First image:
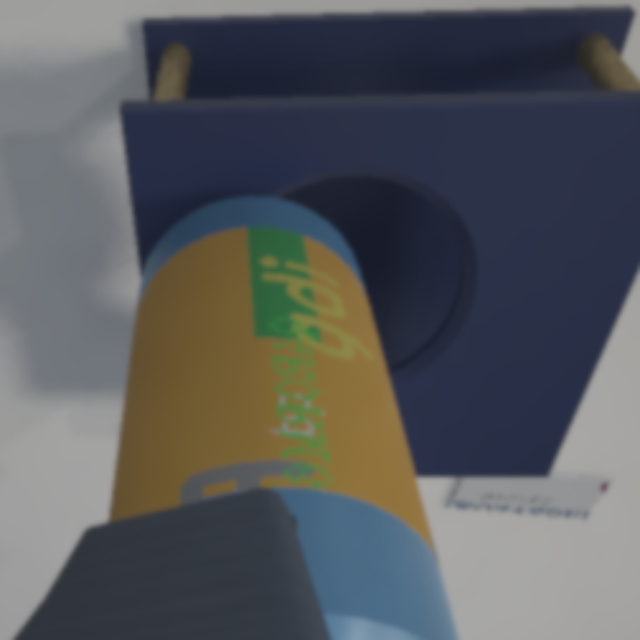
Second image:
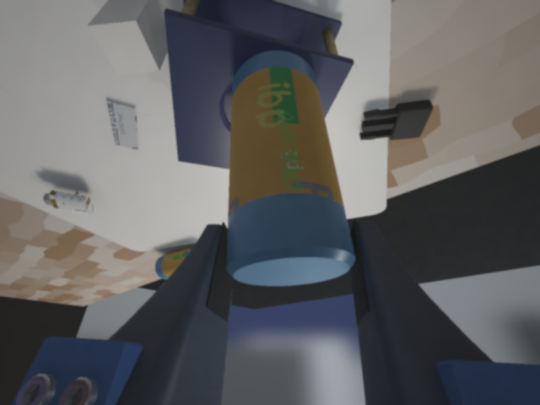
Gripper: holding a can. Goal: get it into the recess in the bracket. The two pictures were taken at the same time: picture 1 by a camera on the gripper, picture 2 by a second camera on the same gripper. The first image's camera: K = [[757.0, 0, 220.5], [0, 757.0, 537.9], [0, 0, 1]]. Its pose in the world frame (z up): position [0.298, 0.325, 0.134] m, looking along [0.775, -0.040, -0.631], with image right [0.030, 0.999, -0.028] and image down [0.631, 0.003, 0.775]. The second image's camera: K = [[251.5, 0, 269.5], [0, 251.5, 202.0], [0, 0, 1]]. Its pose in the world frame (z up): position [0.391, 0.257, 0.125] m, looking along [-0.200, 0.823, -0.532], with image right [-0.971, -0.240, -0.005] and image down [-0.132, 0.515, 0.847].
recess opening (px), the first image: (341, 299)
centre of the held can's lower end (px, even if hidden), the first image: (249, 302)
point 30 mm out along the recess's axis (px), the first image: (356, 416)
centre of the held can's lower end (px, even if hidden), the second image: (274, 89)
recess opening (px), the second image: (264, 114)
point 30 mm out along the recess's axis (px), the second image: (262, 158)
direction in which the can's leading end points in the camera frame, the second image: [-0.05, -0.87, 0.49]
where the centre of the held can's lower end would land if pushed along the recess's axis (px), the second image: (274, 86)
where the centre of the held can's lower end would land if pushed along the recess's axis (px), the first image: (249, 295)
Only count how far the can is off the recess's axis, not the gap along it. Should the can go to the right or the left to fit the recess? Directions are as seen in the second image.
It should go to the left.
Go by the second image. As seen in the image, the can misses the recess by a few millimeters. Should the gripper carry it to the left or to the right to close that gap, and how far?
To the left, 4.7 mm
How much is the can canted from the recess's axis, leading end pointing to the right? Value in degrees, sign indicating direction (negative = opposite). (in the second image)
-3
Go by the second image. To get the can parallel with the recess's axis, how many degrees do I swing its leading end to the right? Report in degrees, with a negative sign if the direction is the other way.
3
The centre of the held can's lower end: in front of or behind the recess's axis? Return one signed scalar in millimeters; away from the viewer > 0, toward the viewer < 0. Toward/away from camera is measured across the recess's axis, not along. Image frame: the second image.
-15.3
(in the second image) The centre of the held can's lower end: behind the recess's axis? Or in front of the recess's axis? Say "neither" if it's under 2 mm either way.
in front
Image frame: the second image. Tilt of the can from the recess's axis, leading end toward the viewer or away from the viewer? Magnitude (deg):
3° toward
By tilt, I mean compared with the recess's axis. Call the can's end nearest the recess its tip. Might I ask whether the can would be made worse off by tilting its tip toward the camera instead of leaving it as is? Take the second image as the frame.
Yes
